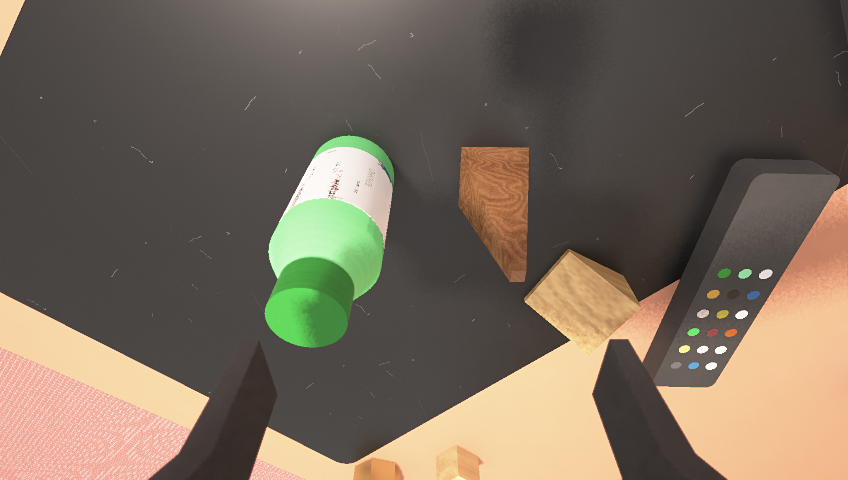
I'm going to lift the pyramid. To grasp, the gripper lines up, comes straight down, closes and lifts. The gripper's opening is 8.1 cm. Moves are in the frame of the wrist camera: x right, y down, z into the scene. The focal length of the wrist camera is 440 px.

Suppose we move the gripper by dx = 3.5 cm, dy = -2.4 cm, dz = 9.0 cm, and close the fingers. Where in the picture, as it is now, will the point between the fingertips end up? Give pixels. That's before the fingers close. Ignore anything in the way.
(507, 256)

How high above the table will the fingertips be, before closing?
5.8 cm

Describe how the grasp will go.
It's held firmly, and lifts cleanly.

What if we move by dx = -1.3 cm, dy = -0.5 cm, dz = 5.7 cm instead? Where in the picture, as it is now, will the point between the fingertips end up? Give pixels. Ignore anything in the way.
(394, 310)

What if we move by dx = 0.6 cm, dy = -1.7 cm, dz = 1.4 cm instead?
(455, 292)

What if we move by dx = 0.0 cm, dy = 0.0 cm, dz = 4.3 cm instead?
(430, 332)
